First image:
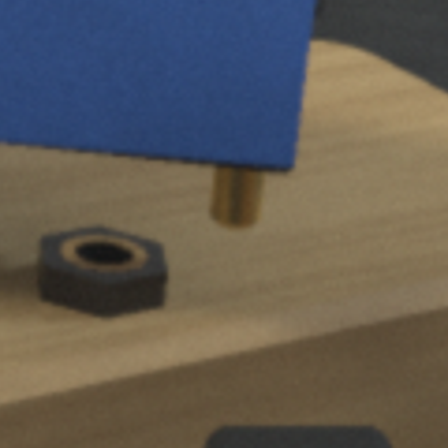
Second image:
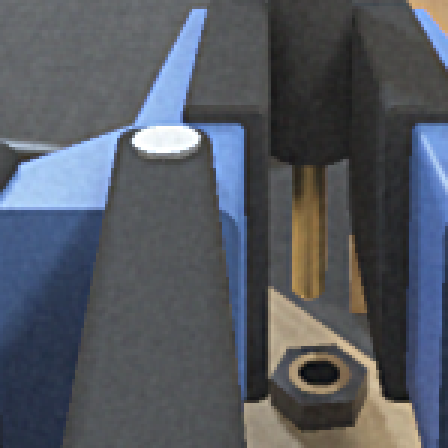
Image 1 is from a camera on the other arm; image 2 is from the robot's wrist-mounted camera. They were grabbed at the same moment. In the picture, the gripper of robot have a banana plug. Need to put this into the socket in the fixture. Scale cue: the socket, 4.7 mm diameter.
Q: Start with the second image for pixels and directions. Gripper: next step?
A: Move the banana plug 1.2 mm right and 9.6 mm toward the camera. Then guide it straight in.

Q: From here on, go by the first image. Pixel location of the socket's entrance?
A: (103, 253)

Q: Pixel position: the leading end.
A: (234, 222)

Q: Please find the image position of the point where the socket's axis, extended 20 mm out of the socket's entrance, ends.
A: (130, 9)

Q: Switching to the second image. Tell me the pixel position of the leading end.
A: (308, 292)

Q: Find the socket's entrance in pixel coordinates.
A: (319, 372)

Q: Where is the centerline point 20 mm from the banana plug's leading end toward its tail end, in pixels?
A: (309, 132)

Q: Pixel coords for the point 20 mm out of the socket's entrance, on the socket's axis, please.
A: (319, 199)

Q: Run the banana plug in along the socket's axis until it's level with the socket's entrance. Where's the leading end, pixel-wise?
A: (308, 319)

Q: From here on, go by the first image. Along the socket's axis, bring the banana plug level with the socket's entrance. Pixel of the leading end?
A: (228, 264)
